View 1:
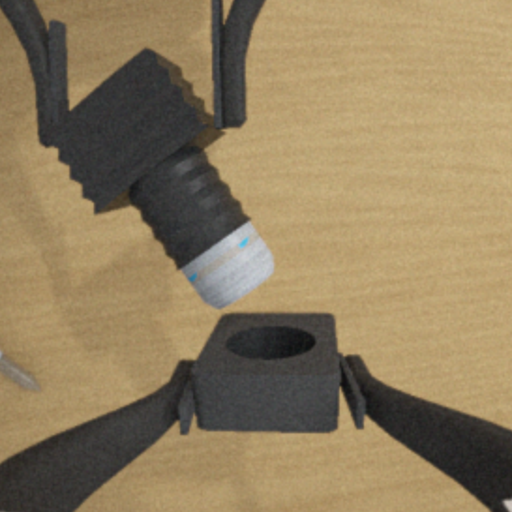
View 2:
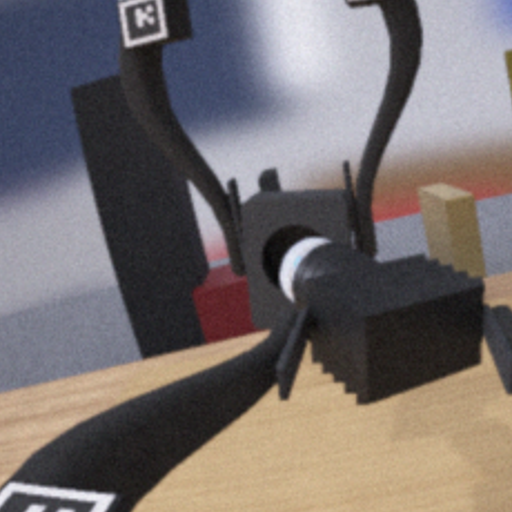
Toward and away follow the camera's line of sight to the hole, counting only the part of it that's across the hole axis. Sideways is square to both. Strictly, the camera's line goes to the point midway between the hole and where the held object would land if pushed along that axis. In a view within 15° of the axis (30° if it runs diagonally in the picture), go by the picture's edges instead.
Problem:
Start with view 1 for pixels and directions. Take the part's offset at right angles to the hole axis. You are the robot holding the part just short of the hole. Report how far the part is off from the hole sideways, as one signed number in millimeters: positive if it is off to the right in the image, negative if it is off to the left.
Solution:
-6.4 mm
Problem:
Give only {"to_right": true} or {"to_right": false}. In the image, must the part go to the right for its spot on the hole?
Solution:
{"to_right": true}
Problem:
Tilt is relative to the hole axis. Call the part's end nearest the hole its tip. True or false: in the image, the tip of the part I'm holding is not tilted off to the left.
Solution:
True
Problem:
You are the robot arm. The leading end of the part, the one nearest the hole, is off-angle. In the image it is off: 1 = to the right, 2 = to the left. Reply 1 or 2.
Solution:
1
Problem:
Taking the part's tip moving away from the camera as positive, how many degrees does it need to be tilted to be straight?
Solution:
6.4°
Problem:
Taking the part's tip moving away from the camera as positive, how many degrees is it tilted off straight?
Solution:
-6.4°
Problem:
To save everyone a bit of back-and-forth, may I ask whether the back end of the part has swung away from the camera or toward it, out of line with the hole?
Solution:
Away
